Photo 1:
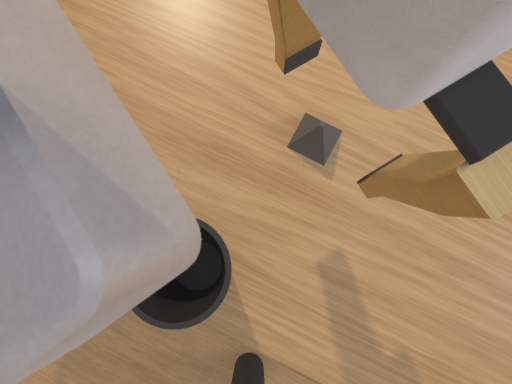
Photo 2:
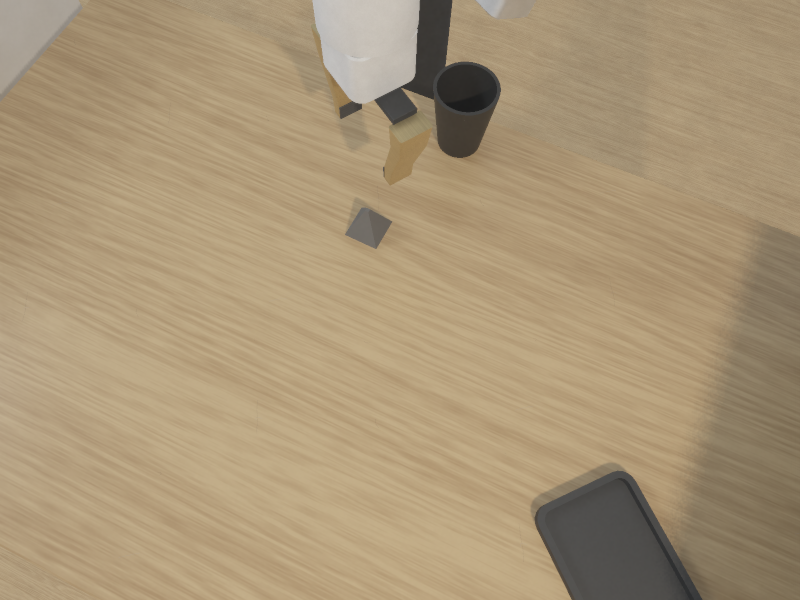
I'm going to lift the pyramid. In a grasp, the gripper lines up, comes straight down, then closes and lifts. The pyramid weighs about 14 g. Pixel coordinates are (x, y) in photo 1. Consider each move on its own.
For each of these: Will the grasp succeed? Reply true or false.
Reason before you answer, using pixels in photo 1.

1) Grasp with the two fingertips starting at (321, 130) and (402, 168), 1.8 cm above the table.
Way in: a finger hits the pyramid at (325, 123).
Answer: false

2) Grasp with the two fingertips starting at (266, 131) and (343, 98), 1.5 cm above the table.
Way in: clear.
The fingers overlap it by 1.1 cm from their tips.
They meet a corner or a slope.
That's too steep for friction to hold.
Answer: false

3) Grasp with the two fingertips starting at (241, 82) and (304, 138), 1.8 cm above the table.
Way in: a finger hits the pyramid at (319, 123).
Answer: false
